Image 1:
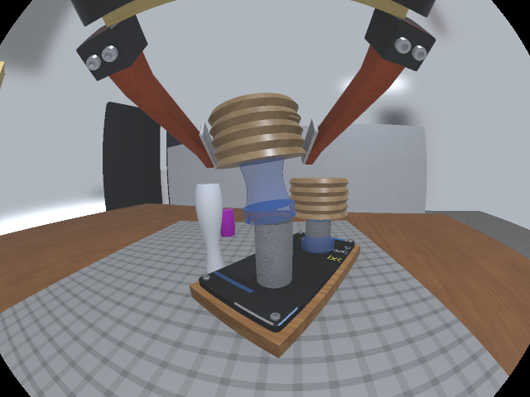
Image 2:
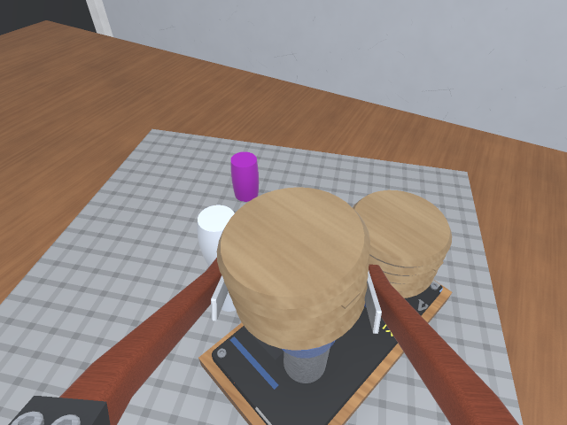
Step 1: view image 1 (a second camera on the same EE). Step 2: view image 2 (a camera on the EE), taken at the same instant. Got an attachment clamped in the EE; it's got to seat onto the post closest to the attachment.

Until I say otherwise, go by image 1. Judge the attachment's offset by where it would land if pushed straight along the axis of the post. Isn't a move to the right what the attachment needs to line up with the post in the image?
Yes
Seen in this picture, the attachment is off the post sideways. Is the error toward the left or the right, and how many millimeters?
Toward the left, 1.9 mm
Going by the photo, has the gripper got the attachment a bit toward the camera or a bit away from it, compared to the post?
A bit toward the camera, 1.8 mm.
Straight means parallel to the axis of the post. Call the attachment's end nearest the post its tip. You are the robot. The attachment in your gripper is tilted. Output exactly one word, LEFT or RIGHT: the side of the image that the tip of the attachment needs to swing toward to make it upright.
LEFT
